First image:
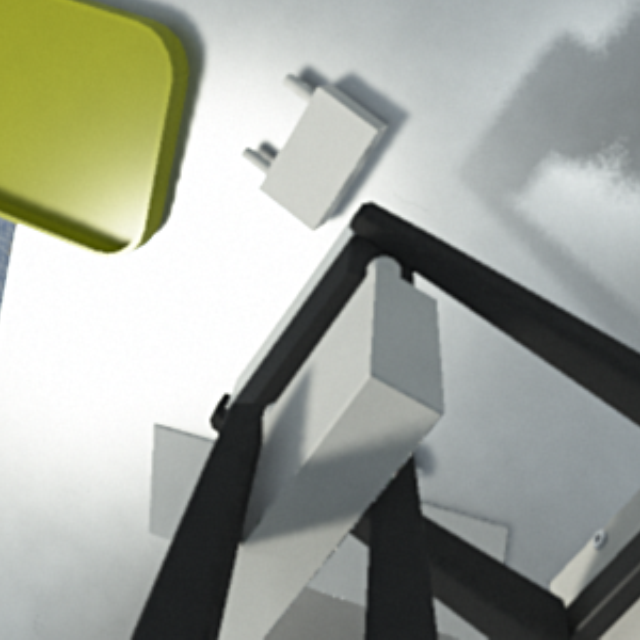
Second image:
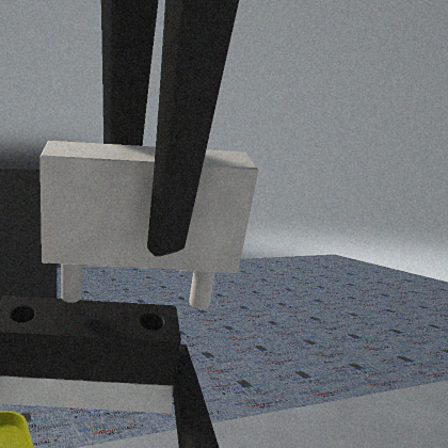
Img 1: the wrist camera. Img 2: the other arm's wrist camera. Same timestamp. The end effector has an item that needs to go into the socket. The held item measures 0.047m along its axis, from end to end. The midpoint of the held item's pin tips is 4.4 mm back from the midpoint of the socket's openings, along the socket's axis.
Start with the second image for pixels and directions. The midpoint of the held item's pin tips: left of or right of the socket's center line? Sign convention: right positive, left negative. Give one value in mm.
14.0

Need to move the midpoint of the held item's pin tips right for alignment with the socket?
No

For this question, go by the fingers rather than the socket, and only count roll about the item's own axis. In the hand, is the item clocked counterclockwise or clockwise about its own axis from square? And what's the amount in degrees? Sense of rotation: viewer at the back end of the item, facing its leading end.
29.4° clockwise

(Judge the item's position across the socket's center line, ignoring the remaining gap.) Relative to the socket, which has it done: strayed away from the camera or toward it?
away

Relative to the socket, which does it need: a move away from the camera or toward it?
toward

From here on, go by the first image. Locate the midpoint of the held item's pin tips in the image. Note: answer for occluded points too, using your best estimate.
(330, 343)

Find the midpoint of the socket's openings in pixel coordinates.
(310, 389)

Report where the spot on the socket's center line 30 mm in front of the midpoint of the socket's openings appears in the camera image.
(292, 495)

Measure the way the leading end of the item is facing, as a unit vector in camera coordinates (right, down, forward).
[0.01, -0.33, 0.94]

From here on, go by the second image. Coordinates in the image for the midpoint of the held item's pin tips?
(135, 301)

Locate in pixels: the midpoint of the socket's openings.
(87, 317)

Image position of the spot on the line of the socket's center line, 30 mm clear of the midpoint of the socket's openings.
(90, 229)

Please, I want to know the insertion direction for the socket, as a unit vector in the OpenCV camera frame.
[-0.06, 0.91, 0.42]

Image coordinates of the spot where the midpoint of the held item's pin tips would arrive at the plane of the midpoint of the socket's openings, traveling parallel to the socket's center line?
(134, 312)

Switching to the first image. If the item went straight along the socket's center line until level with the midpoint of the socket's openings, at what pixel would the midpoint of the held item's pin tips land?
(332, 331)
